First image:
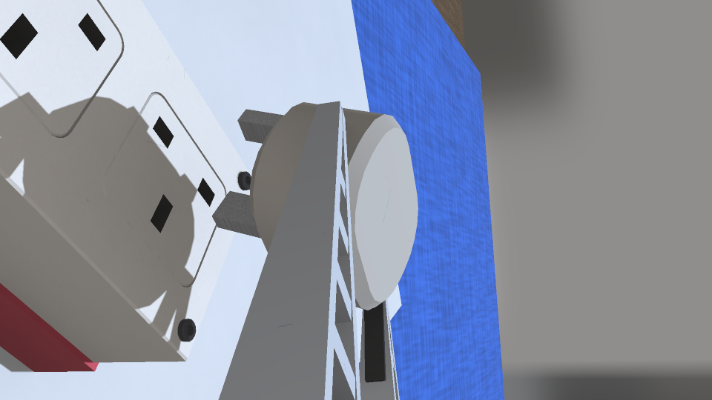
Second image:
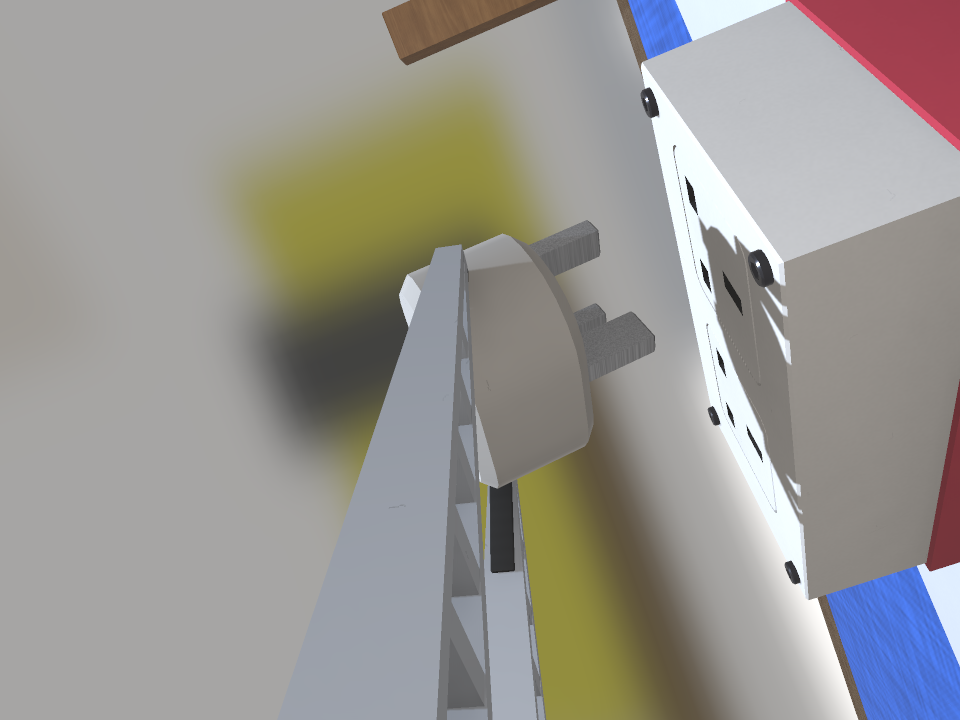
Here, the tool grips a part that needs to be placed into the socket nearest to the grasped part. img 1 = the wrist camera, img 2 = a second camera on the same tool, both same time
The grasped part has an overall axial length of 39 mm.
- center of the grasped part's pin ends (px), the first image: [238, 185]
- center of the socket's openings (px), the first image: [172, 190]
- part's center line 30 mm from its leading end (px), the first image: [351, 210]
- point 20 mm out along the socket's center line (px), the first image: [242, 182]
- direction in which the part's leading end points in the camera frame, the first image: [-0.90, -0.19, 0.39]
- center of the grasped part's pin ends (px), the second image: [624, 307]
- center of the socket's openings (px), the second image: [717, 267]
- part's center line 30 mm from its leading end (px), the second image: [484, 370]
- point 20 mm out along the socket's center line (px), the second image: [617, 305]
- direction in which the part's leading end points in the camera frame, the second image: [0.90, -0.41, 0.15]
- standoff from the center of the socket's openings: 19 mm
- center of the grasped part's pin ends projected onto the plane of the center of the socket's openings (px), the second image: [719, 271]
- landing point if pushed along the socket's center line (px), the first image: [171, 193]

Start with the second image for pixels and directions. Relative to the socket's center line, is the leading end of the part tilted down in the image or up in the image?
up

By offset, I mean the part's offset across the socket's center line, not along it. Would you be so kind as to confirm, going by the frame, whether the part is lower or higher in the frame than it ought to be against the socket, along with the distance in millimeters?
Lower, 1 mm

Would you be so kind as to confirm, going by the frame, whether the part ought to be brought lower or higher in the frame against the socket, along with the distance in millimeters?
Higher, 1 mm

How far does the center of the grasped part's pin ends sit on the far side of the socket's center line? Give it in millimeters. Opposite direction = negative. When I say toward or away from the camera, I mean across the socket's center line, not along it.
-1

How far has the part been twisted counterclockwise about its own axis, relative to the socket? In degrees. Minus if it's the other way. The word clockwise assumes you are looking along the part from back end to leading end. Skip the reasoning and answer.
-1

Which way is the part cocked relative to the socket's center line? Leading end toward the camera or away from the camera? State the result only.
away

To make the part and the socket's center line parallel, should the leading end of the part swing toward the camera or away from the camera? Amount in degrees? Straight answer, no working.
toward, 16°
